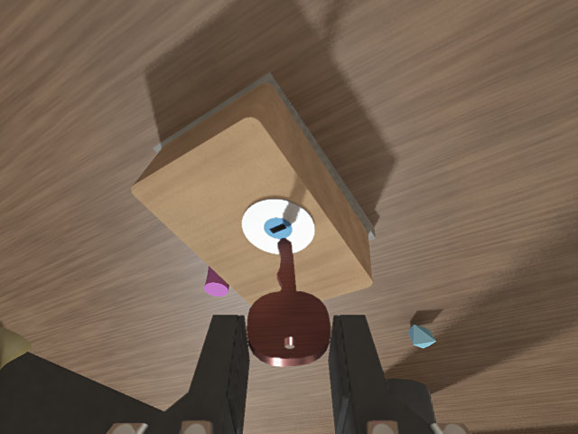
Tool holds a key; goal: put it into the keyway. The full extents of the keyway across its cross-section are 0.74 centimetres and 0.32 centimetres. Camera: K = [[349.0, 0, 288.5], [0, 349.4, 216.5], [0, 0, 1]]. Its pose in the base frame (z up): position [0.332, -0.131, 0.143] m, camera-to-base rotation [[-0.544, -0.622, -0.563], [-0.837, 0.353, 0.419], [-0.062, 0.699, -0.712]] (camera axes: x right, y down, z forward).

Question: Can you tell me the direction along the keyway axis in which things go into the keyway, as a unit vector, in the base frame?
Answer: [-0.09, 0.00, -1.00]
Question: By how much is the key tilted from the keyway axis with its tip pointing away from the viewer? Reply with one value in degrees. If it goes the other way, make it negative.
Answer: 7
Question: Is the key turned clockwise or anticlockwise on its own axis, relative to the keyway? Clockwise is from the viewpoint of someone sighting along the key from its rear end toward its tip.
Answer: Clockwise
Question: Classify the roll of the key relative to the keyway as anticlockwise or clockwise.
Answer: Clockwise
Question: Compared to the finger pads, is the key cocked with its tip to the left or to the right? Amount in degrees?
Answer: 3° left
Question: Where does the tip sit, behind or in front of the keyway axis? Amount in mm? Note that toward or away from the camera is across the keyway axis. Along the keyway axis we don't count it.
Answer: 2.0 mm behind
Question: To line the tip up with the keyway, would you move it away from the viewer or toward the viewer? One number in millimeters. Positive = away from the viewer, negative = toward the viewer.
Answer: -2.0
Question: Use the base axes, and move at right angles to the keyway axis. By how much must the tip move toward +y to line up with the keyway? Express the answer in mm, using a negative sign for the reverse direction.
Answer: 1.2
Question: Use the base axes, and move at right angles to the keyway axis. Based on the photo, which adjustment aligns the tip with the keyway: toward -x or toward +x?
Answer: +x
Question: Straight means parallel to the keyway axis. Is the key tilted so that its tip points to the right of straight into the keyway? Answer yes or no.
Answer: no
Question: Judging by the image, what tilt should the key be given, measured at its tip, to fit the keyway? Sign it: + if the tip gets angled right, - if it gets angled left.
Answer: 8°
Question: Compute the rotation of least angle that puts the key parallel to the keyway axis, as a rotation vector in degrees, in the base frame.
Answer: [-11, 0, 1]
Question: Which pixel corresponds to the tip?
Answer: (283, 240)
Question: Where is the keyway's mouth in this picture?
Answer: (277, 228)
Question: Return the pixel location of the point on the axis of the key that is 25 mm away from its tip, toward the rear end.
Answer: (286, 282)
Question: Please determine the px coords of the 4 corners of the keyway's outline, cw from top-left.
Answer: (268, 229), (283, 223), (287, 228), (273, 233)
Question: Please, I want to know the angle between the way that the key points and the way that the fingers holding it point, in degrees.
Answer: 4
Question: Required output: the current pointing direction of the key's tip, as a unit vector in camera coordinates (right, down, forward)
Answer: [-0.05, -0.56, 0.83]
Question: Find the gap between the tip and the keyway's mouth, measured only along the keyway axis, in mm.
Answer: 4.5
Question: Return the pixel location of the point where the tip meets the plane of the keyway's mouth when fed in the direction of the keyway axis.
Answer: (284, 233)
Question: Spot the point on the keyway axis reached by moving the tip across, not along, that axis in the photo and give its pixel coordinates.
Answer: (276, 235)
